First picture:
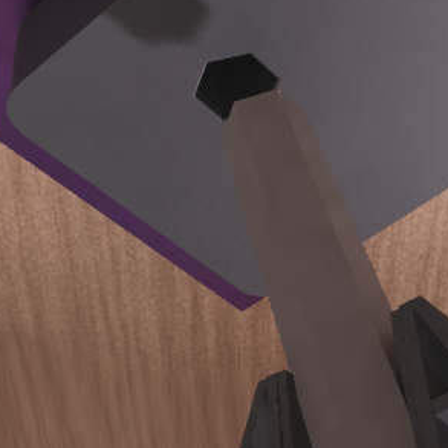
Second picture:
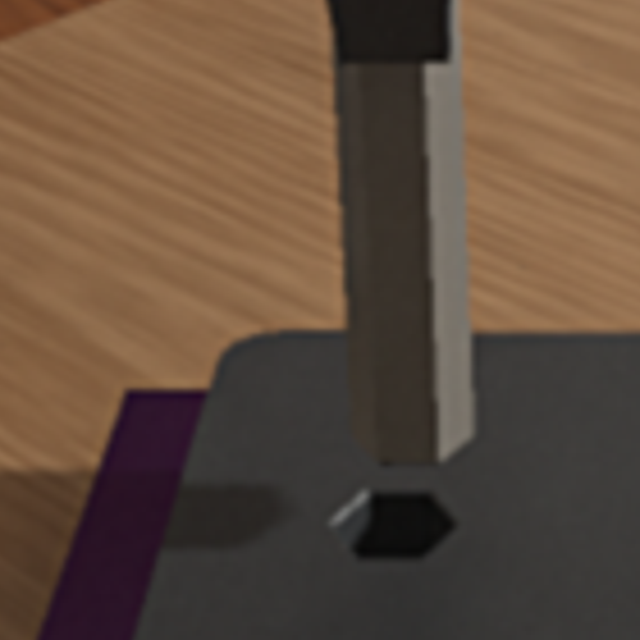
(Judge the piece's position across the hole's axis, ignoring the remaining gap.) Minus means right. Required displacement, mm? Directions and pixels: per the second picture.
3.0 mm
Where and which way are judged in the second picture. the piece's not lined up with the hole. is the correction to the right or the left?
to the left
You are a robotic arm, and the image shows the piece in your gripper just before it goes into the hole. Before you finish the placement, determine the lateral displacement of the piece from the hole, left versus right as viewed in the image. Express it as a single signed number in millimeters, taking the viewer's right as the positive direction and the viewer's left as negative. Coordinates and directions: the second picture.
+3.0 mm
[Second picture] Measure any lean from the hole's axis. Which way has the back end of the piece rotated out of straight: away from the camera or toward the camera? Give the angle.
Away from the camera, 7°
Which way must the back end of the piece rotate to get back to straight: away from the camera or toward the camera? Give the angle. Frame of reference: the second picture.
Toward the camera, 7°
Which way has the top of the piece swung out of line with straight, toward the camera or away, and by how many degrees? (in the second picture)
Away from the camera, 7°
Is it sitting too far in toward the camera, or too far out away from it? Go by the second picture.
Too far out away from it
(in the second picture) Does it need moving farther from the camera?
No.
